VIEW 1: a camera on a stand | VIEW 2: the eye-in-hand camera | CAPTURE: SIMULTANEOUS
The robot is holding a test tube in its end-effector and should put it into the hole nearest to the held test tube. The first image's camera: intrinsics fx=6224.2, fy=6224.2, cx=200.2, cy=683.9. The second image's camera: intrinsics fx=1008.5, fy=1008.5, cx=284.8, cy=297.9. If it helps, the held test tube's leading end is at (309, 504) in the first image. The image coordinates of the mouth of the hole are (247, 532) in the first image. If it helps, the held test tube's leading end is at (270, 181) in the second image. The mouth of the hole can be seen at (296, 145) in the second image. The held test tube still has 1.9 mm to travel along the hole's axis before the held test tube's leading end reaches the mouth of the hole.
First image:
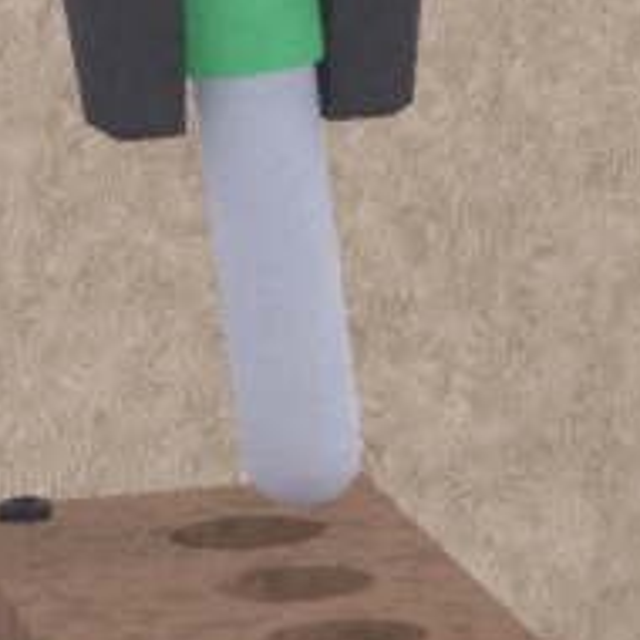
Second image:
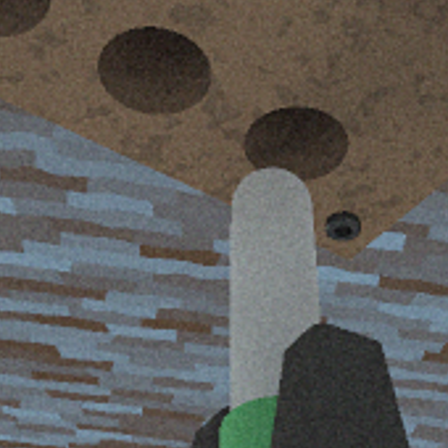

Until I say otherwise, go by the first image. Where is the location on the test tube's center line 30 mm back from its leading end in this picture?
(260, 133)

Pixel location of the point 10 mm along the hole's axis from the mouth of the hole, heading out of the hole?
(240, 408)

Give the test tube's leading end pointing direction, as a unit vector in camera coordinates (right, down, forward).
[0.13, 0.95, 0.28]

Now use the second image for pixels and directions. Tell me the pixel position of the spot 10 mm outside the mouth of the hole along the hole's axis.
(297, 209)

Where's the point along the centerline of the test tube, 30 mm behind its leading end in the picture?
(277, 383)

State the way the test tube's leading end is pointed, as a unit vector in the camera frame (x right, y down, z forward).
[-0.03, -0.75, 0.66]

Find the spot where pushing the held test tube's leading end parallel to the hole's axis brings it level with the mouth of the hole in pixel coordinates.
(270, 170)

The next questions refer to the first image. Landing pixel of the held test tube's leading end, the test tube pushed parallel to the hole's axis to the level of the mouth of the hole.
(310, 526)

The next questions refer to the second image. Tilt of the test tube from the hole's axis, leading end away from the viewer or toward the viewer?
away

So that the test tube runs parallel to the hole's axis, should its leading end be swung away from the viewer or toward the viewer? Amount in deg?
toward, 5 degrees

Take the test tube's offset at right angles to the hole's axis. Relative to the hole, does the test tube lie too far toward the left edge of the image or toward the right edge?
It lies too far toward the left edge.

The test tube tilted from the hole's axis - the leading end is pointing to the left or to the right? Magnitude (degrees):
left, 1 degree

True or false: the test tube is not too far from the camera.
False
